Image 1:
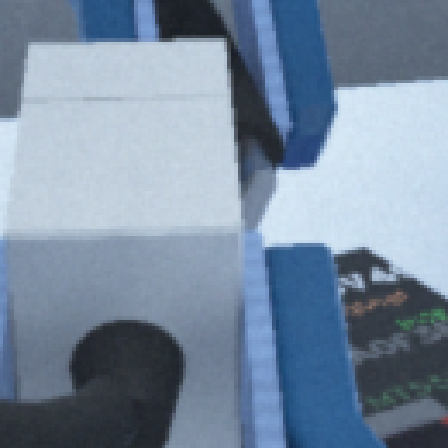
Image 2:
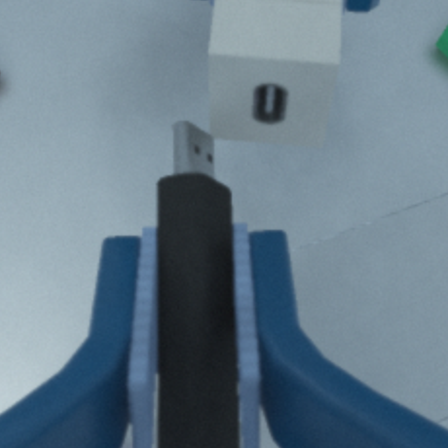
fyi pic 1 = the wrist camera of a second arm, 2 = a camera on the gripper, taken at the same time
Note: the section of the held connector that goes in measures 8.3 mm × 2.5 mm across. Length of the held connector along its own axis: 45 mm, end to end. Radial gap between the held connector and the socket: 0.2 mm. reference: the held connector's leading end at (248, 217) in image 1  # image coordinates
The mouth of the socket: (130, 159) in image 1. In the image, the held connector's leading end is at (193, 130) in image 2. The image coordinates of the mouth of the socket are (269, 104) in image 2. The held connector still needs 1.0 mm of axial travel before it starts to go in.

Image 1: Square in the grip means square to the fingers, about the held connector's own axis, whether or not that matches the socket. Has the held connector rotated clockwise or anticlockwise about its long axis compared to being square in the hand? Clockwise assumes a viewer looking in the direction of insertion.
Anticlockwise
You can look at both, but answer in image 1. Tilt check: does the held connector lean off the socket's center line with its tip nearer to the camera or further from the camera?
Nearer
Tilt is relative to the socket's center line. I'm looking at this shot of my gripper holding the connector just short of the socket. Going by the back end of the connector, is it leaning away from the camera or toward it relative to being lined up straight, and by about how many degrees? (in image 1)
Away from the camera, 8°
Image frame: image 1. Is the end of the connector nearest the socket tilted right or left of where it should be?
right
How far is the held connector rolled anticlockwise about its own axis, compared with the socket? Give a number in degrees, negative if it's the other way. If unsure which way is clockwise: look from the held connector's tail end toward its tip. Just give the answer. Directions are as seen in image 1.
25
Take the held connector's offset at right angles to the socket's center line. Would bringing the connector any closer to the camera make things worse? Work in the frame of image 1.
No
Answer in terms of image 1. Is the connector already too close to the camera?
No
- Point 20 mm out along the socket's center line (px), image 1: (132, 35)
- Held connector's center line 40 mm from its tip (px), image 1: (176, 43)
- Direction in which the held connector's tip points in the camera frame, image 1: [0.19, 0.26, -0.95]
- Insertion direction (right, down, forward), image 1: [0.06, 0.40, -0.91]
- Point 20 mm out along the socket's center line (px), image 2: (257, 264)
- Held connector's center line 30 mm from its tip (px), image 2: (198, 384)
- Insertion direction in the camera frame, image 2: [0.07, -0.84, 0.53]
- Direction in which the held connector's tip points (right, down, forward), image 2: [-0.05, -0.91, 0.40]
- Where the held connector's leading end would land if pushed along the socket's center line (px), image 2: (194, 122)
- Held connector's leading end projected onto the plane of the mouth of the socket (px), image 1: (248, 225)
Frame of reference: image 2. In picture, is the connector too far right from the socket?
No
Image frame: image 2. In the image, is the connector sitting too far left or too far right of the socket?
Left
